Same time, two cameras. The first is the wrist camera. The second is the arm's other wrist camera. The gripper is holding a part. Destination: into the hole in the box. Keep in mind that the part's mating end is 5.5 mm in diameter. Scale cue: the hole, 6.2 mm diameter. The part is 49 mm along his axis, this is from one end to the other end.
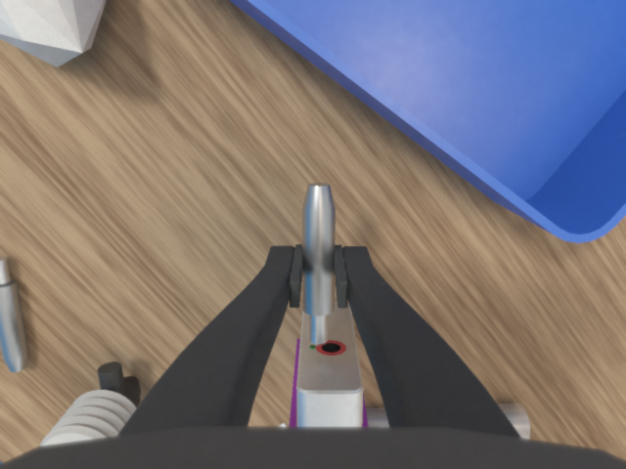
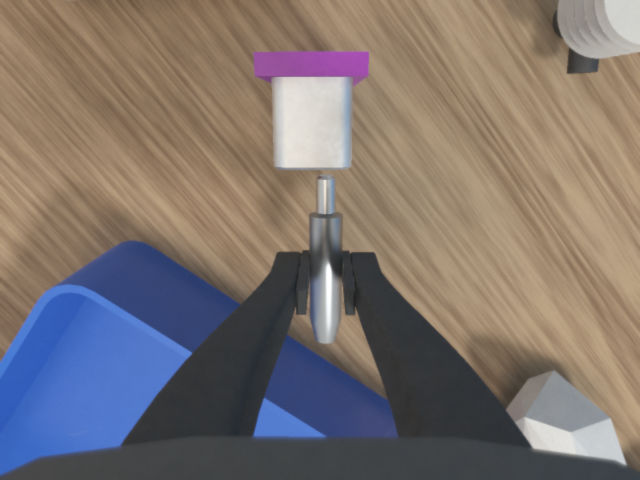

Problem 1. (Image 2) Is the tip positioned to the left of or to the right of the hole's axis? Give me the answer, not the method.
right

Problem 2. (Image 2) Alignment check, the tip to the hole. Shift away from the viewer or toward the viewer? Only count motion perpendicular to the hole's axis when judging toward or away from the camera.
away

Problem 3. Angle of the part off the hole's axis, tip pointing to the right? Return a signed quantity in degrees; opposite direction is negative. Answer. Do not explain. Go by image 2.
0

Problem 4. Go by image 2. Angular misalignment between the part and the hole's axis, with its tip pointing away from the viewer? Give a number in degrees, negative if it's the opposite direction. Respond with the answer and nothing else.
0
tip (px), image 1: (318, 342)
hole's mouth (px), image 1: (331, 347)
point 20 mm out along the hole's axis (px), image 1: (331, 289)
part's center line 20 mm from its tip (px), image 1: (318, 281)
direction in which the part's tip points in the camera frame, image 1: [0.00, 0.97, 0.26]
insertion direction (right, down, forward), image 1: [0.00, 0.97, 0.26]
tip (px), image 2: (326, 175)
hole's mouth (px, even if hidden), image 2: (311, 159)
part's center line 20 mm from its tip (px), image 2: (325, 245)
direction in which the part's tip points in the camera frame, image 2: [0.00, -0.96, -0.26]
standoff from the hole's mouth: 4 mm
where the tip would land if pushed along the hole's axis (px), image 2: (326, 160)
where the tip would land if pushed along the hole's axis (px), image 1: (318, 353)
